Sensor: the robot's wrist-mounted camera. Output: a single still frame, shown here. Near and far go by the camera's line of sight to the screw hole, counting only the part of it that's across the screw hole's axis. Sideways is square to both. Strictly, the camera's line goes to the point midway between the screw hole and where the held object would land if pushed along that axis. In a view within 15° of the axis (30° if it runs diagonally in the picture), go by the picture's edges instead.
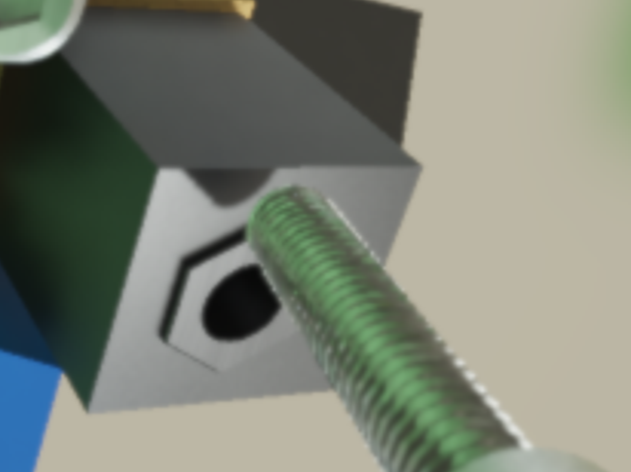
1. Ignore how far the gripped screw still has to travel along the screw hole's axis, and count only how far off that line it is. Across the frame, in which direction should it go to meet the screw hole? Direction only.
left

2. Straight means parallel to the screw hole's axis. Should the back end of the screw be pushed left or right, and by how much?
Right, 5°

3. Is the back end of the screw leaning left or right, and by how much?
Left, 5°

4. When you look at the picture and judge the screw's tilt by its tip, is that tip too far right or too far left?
The tip is too far right.

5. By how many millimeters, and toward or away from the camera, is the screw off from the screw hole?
9.7 mm toward the camera.

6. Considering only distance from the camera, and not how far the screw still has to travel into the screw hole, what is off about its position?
It is too close to the camera

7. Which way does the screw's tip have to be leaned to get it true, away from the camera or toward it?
Toward

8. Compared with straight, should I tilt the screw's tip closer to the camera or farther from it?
Closer to the camera.

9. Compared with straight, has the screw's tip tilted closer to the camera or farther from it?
Farther from the camera.
